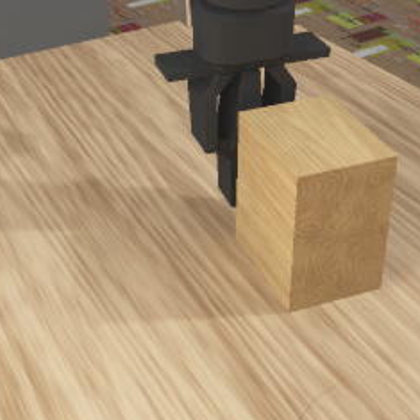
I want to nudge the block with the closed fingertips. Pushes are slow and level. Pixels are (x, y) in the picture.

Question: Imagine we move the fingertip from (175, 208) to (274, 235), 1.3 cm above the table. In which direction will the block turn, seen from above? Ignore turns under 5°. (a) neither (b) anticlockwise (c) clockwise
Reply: c
